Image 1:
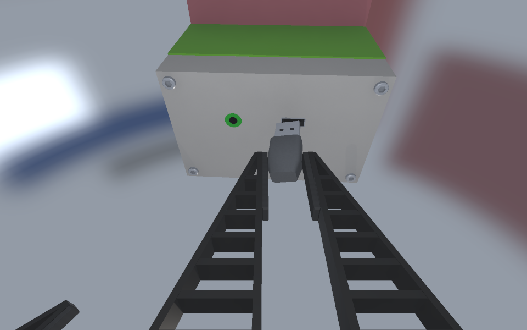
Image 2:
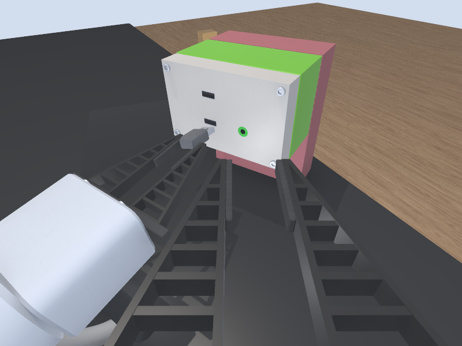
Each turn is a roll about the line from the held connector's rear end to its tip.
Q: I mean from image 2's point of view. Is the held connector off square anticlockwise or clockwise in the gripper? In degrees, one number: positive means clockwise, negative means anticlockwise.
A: -14.8
